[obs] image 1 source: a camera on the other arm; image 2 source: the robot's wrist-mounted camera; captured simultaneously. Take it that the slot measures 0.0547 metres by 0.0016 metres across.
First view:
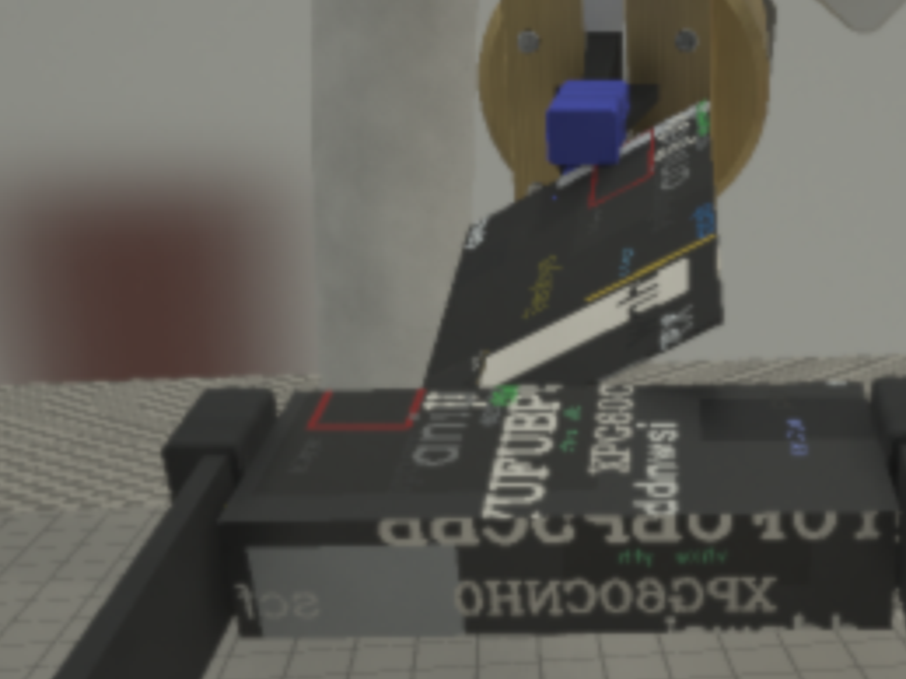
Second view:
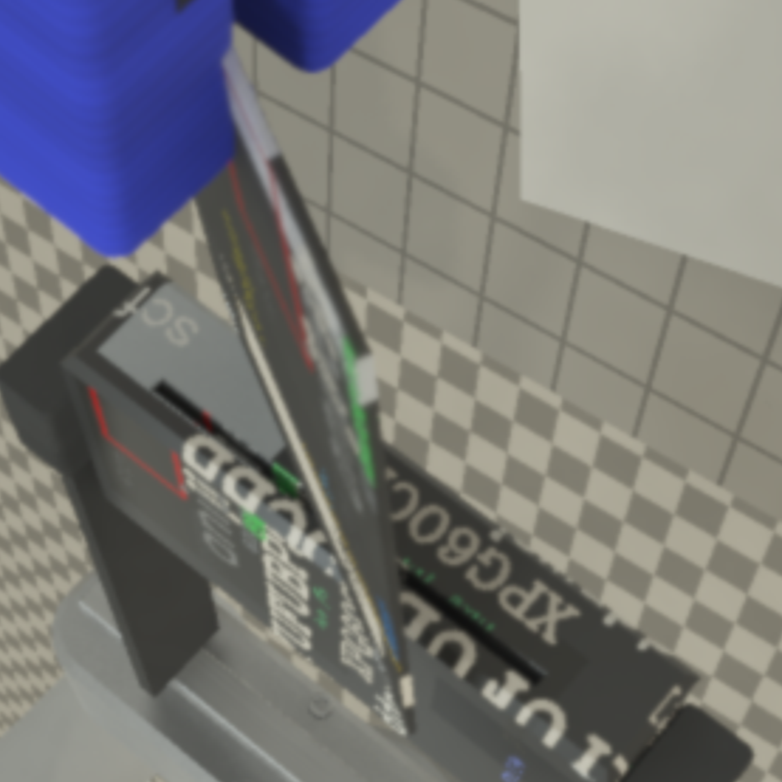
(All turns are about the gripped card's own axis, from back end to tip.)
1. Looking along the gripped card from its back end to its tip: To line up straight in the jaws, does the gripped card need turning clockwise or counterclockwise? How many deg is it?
28 deg counterclockwise

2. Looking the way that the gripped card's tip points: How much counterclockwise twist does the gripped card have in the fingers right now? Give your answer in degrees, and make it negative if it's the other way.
-28

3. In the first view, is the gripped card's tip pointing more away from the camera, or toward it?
toward
